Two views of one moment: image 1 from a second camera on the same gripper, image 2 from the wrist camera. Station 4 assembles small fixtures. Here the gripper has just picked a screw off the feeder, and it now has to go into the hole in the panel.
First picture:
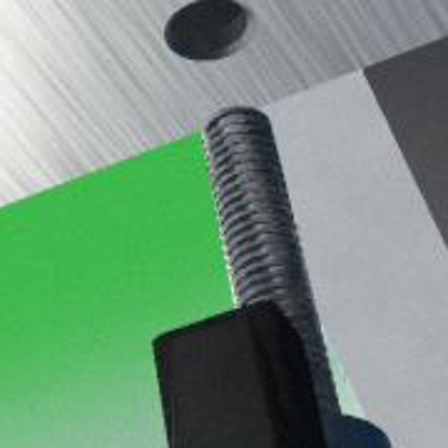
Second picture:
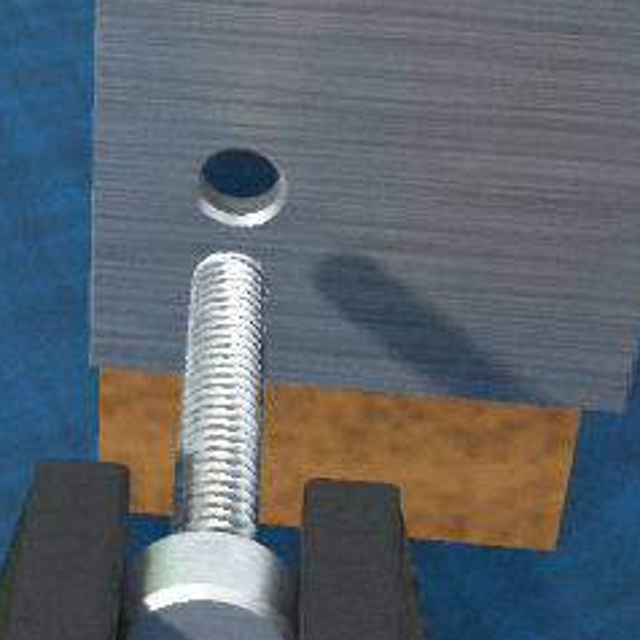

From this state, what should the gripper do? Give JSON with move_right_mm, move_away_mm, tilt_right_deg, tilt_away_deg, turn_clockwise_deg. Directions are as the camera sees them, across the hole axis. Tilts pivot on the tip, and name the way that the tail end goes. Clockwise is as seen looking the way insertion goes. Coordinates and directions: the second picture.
{"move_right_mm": 0.0, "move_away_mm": -0.3, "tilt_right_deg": -1, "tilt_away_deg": 0, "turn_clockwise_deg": 0}
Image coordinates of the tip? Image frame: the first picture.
x=235, y=128
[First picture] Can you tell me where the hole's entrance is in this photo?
x=210, y=29
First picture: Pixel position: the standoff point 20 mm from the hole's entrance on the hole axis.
x=250, y=208
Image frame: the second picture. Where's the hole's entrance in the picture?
x=239, y=187
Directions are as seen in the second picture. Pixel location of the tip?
x=230, y=279
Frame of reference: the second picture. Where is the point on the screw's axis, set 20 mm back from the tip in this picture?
x=218, y=466
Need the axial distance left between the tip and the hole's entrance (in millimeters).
11.6
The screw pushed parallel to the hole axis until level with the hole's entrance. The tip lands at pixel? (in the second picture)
x=238, y=189
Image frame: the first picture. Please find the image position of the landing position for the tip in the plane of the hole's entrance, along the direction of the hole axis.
x=212, y=28
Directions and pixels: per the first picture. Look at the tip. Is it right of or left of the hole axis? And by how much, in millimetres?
0.3 mm right
